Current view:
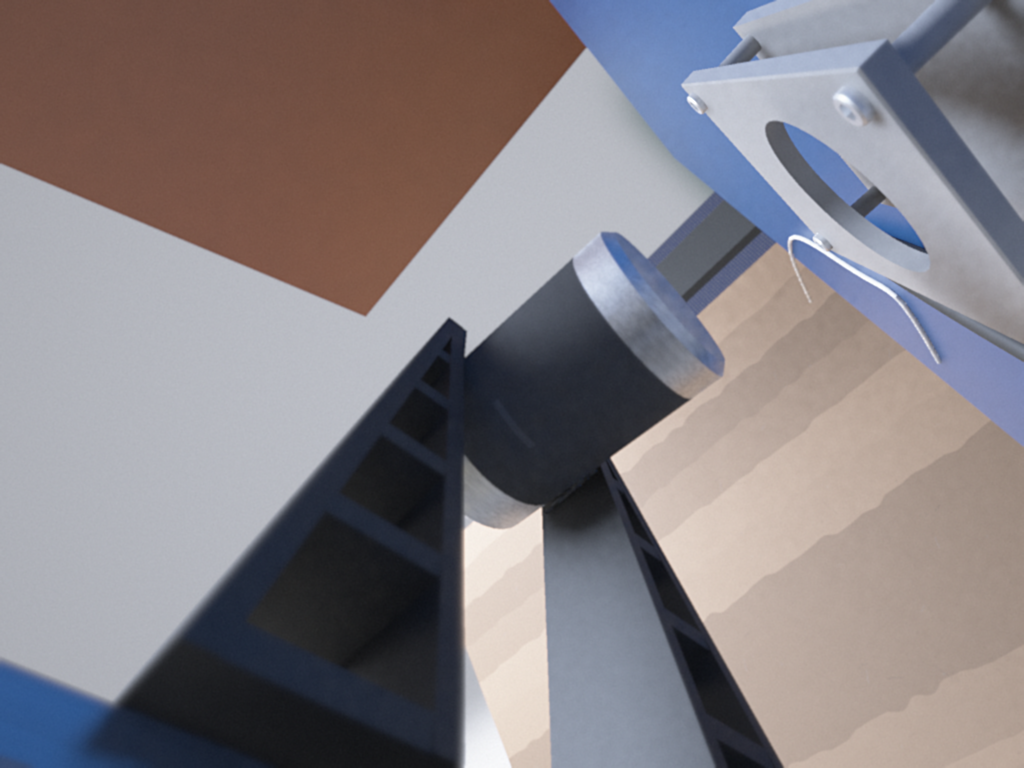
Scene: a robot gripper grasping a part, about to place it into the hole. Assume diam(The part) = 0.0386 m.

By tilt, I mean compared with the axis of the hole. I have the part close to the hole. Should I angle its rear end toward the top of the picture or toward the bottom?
Bottom
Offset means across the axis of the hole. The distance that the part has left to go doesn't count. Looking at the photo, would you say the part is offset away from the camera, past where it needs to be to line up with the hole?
No
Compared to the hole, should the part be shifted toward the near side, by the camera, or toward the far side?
Toward the far side, 14.9 mm.
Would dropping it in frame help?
Yes
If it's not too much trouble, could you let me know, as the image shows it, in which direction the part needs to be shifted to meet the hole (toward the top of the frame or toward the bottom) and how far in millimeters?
Toward the bottom of the frame, 9.2 mm
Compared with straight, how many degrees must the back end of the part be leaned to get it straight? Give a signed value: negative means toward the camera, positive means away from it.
-3°
